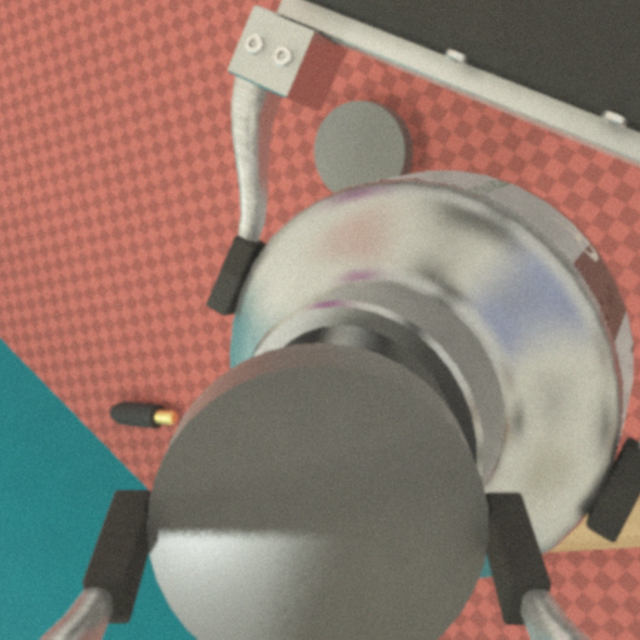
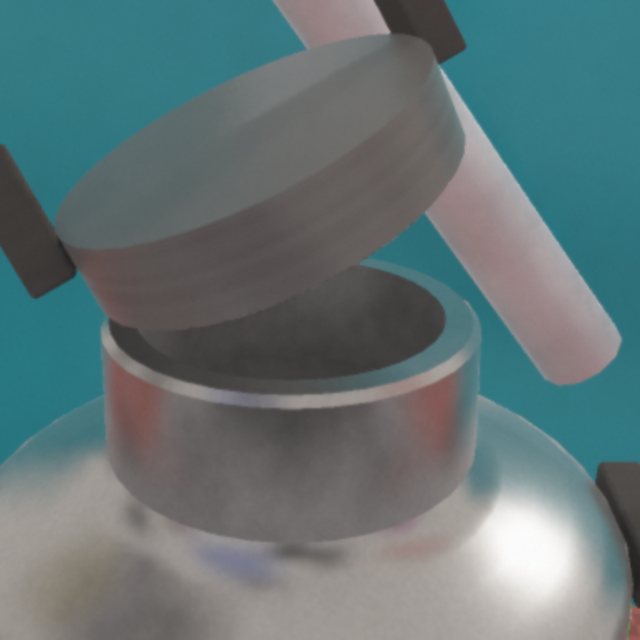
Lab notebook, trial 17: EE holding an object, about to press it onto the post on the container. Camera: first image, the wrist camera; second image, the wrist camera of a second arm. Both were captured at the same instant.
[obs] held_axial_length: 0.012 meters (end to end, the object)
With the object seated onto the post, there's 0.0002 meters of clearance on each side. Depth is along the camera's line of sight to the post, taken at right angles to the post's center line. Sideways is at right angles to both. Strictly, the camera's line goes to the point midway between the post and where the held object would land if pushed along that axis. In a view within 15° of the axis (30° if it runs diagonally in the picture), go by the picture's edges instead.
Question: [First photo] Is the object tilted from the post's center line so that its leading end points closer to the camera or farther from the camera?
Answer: Farther
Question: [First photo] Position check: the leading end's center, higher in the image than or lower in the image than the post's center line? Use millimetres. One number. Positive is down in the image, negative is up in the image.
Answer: +4.0
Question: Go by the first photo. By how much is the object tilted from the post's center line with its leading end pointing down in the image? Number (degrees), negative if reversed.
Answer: -19
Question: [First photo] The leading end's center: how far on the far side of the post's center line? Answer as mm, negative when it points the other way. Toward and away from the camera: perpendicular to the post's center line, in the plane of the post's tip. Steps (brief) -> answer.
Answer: The first photo: leading end at (318, 493), post at (350, 432)
The second photo: leading end at (276, 203), post at (291, 308)
Let g be the gap along the axis, d the offset away from the first photo's camera, and s the offset downward in the first photo
s ≈ 4.0 mm
In the first photo it looks 11.1 mm out along the axis: 0.53 g + 0.85 d - 0.02 s = 11.1
In the second photo it looks 14.5 mm out along the axis: 0.92 g + 0.36 d + 0.13 s = 14.5
Solving: g = 13.3 mm, d = 4.9 mm
=> +4.9
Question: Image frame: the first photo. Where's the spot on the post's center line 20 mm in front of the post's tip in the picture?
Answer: (303, 476)
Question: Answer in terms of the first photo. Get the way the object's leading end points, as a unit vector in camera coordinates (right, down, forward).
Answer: [-0.01, -0.14, 0.99]
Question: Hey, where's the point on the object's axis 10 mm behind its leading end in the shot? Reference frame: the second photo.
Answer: (246, 141)
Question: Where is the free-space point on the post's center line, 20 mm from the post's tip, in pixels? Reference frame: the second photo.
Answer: (291, 165)
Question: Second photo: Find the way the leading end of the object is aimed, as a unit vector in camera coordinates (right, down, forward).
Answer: [0.40, 0.85, 0.34]
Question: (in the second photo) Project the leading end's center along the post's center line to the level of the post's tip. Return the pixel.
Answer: (276, 292)
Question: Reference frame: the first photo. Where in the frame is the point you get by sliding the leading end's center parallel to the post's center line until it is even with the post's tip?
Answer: (349, 463)
